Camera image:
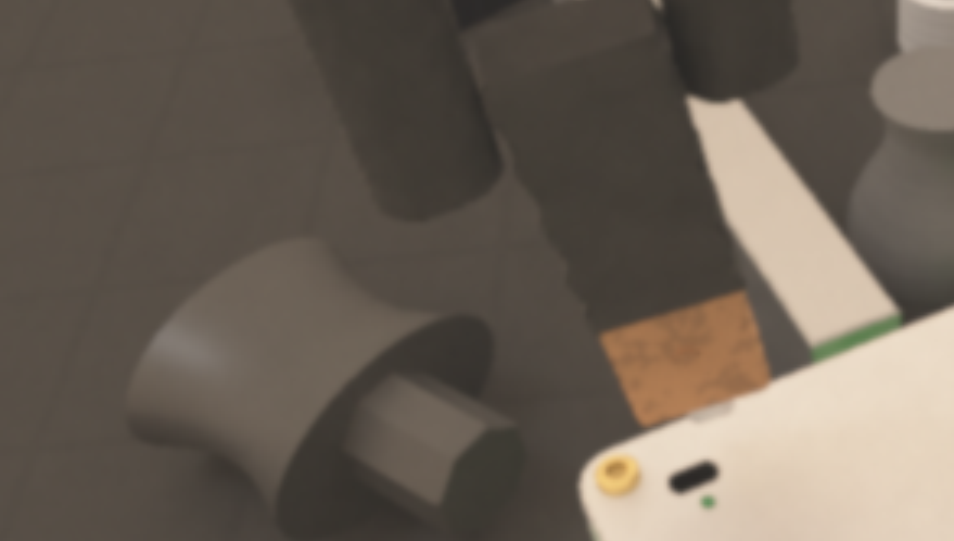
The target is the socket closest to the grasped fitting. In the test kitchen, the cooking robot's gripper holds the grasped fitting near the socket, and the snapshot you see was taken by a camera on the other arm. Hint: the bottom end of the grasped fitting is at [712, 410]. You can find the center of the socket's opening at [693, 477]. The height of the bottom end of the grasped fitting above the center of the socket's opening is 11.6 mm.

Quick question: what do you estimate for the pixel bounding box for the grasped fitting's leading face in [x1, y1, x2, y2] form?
[690, 397, 734, 423]
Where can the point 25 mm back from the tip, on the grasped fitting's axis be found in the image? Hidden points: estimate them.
[659, 276]
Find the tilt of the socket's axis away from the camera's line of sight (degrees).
38.6
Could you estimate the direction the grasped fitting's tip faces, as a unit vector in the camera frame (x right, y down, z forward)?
[0.21, 0.61, 0.76]
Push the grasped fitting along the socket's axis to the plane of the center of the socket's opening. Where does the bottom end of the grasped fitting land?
[722, 467]
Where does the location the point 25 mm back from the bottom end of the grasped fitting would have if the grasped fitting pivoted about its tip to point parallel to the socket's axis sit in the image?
[686, 265]
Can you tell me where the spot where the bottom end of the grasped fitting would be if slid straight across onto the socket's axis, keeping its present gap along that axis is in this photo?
[681, 420]
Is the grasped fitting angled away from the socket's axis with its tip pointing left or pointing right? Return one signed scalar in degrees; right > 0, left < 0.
7.3
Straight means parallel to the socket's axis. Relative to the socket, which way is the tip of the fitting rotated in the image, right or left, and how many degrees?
Right, 7.3 degrees
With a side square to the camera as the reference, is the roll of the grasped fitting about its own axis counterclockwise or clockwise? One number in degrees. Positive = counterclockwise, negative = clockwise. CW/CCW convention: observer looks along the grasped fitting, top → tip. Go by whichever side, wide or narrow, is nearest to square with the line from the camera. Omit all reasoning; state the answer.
-6.2
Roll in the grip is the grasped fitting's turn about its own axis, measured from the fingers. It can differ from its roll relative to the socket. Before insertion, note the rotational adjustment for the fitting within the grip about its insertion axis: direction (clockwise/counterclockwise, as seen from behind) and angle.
Counterclockwise, 13.7°
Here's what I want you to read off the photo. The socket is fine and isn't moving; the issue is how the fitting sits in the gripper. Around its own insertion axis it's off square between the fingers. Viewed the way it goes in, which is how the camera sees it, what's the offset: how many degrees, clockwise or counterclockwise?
13.7 degrees clockwise
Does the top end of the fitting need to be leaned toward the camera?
No
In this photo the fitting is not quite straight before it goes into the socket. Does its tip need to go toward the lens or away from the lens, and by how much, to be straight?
Toward the lens, 1.8°
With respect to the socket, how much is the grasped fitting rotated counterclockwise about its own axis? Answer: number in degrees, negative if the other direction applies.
-13.7
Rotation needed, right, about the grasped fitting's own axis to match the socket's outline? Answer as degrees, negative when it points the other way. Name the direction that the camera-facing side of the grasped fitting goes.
13.7
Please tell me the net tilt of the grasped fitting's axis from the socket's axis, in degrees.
7.5
